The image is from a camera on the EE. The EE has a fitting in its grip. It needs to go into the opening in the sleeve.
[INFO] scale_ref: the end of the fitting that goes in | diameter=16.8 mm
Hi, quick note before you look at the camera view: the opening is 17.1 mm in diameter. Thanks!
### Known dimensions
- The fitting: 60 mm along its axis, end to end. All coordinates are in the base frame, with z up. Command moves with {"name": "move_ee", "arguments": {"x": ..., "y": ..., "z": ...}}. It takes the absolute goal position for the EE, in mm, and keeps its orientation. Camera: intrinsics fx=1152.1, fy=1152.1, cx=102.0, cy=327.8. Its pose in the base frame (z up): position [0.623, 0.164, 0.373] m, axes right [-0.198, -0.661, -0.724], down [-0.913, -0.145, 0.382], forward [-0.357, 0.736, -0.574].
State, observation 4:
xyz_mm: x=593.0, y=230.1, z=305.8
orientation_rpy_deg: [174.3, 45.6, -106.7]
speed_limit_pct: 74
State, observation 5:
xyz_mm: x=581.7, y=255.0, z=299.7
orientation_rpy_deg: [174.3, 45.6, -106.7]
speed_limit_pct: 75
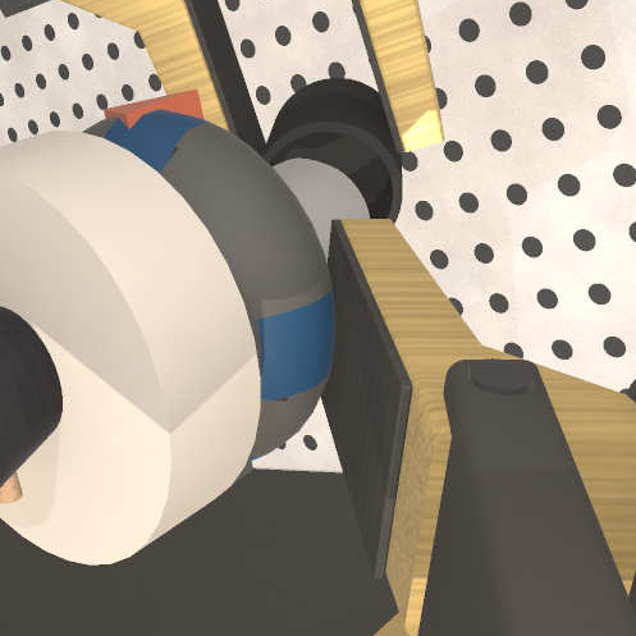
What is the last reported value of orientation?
[174.3, 45.6, -106.7]
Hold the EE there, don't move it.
{"name": "move_ee", "arguments": {"x": 581.7, "y": 255.0, "z": 299.7}}
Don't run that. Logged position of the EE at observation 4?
x=593.0, y=230.1, z=305.8
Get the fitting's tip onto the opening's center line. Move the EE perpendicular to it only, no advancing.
{"name": "move_ee", "arguments": {"x": 581.7, "y": 255.0, "z": 299.7}}
